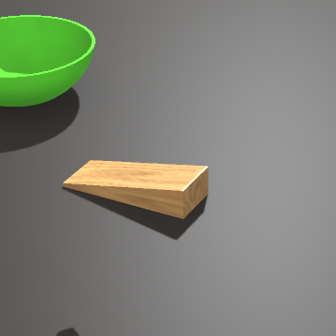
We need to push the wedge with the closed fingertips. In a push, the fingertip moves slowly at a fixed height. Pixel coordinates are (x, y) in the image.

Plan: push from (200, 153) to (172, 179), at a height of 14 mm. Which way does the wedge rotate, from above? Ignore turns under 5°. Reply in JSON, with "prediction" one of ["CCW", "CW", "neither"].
{"prediction": "CW"}
